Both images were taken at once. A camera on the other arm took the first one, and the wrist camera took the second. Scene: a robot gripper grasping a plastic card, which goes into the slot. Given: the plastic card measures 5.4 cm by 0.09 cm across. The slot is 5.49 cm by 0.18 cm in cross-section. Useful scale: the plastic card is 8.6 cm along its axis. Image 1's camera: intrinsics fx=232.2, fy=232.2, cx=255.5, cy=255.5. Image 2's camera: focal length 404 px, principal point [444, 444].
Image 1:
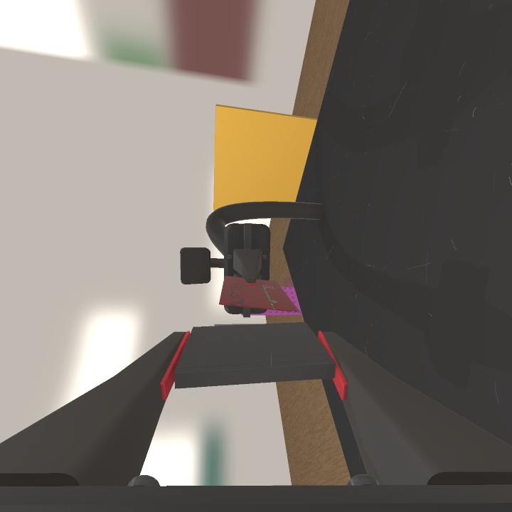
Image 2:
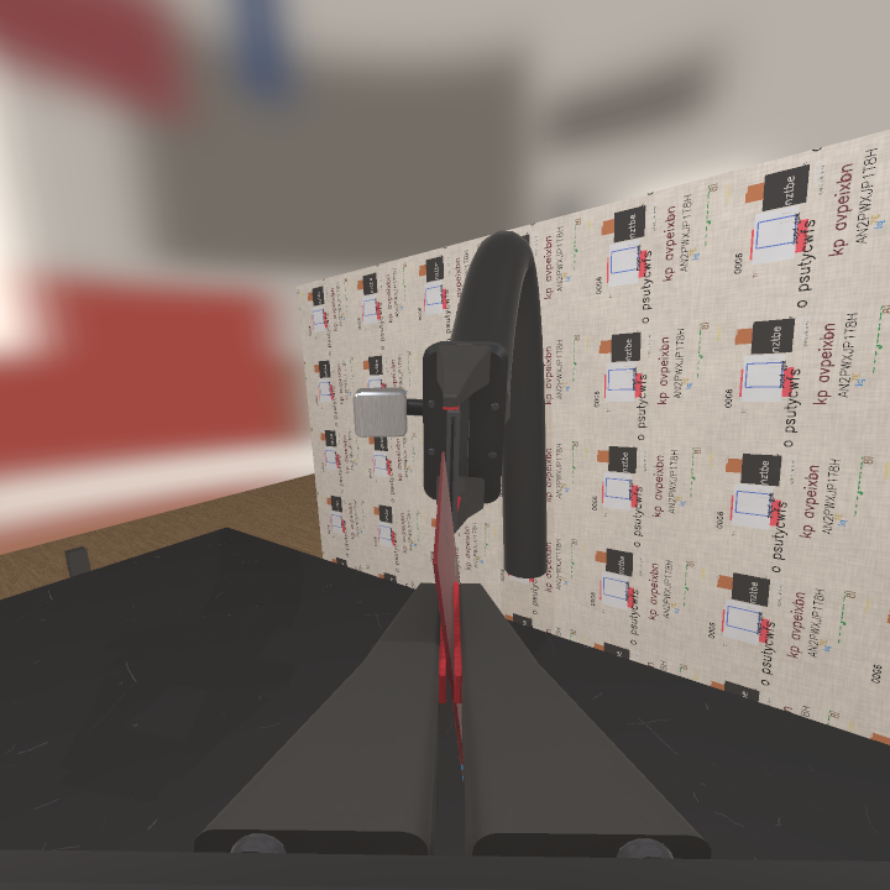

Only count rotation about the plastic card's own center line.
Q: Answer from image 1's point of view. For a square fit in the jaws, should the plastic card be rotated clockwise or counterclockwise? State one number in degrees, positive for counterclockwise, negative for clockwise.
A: 7
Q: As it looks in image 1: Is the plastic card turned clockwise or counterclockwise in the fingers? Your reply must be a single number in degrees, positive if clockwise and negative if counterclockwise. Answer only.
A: 7
